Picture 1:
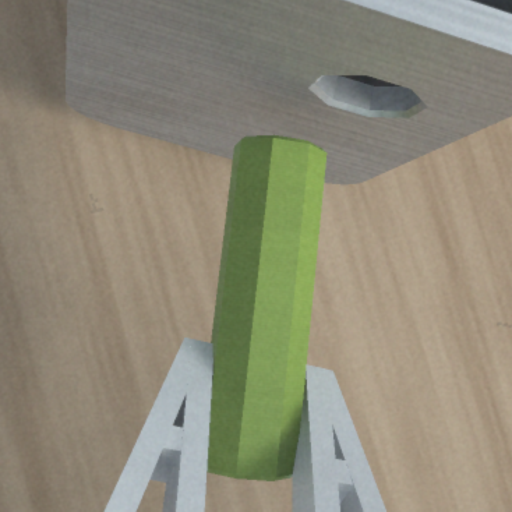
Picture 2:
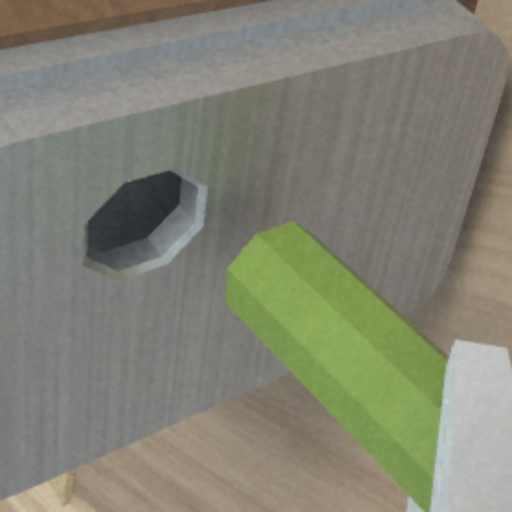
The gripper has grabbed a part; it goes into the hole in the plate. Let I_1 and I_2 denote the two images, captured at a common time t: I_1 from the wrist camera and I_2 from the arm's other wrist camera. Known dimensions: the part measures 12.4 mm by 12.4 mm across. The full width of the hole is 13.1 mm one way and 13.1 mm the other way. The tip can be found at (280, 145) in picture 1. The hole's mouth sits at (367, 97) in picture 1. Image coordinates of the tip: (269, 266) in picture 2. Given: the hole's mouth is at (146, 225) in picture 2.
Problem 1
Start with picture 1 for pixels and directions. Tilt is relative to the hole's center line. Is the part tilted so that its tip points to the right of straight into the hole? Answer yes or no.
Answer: no

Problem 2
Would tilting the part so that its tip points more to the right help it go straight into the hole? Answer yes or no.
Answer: yes

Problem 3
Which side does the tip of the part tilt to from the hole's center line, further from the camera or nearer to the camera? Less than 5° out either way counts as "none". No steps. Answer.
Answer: none

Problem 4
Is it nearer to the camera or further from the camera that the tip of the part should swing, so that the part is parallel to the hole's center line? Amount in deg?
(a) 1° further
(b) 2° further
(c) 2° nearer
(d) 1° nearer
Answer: b

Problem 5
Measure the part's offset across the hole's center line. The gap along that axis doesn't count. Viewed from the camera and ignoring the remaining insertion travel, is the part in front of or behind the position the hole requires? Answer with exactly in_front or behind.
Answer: behind

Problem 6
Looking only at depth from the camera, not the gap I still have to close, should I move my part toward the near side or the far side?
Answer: Toward the near side.
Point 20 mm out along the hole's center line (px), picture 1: (337, 246)
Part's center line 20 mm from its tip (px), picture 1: (265, 286)
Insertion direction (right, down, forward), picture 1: [0.21, -0.95, 0.22]
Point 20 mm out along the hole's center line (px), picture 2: (241, 344)
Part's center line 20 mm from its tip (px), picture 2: (370, 364)
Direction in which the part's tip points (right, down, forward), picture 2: [-0.67, -0.49, 0.56]
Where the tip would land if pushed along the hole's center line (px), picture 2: (243, 236)
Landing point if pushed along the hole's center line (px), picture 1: (289, 107)

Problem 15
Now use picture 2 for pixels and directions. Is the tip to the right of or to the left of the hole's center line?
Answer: Right
